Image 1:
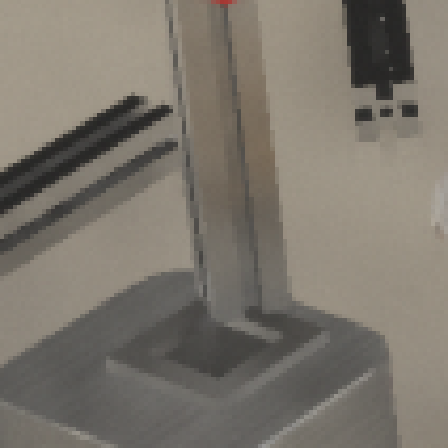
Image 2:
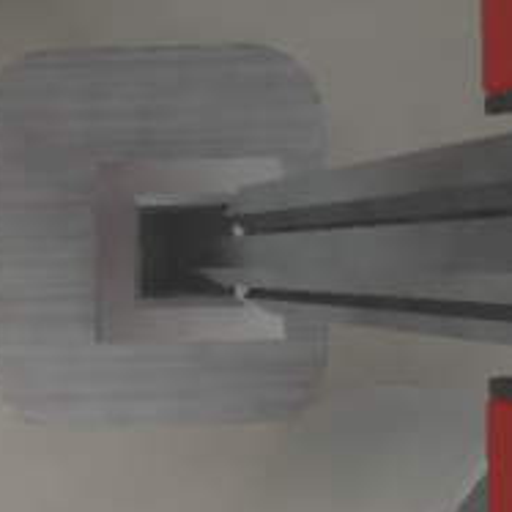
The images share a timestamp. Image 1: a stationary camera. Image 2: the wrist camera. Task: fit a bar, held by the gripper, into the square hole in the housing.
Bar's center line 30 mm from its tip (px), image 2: [435, 245]
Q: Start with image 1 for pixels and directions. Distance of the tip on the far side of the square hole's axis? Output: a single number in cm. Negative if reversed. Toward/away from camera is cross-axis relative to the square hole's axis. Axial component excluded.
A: 0.4
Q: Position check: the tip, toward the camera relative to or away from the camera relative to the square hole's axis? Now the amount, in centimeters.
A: Away, 0.4 cm
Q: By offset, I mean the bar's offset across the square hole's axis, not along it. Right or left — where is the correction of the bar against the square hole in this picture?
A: Left
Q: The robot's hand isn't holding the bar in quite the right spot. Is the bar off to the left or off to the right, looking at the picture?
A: It's off to the right.
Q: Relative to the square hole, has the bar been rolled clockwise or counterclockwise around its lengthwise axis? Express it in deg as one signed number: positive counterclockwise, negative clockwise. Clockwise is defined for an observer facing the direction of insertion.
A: -32
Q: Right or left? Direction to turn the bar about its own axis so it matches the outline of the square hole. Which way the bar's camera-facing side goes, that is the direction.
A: Right
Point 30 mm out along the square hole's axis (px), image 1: [191, 142]
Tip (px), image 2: [256, 251]
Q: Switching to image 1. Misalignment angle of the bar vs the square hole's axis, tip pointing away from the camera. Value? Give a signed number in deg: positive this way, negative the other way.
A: 0
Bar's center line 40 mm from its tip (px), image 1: [211, 28]
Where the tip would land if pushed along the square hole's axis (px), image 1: [247, 324]
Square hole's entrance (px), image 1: [216, 343]
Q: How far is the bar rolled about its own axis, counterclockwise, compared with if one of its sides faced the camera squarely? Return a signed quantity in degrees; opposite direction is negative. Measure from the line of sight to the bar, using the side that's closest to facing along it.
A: 12
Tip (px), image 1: [244, 298]
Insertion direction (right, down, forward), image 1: [0.03, 0.91, 0.42]
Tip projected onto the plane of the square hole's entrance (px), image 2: [241, 251]
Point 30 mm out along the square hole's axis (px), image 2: [330, 245]
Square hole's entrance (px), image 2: [190, 250]
